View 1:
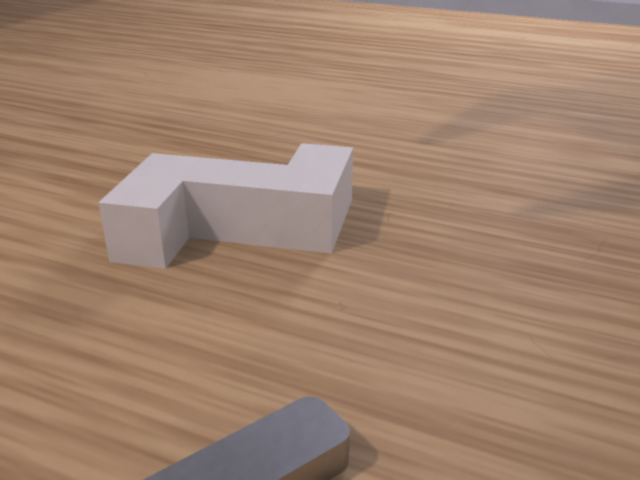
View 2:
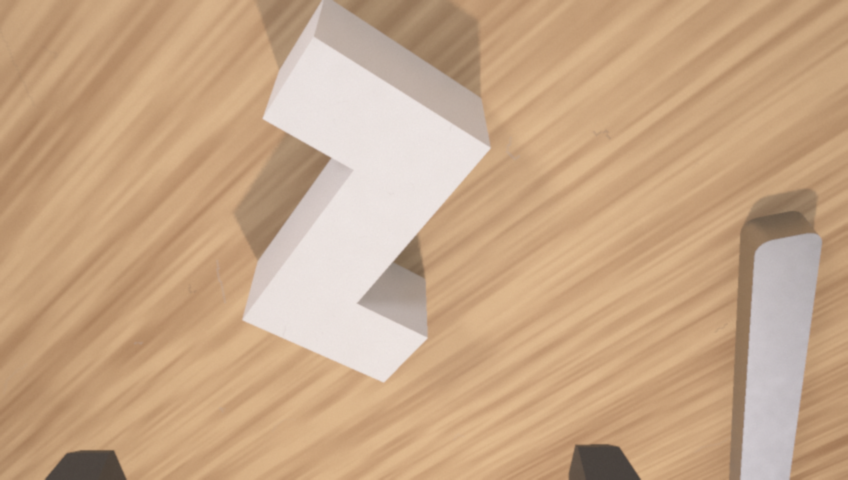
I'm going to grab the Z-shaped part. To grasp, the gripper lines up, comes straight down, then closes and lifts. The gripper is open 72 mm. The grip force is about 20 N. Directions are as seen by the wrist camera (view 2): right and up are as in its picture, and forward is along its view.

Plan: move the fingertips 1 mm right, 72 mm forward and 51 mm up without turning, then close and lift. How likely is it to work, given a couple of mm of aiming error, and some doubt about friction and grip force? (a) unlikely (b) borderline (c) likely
b

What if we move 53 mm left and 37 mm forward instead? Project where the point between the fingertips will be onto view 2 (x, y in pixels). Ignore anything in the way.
(120, 406)
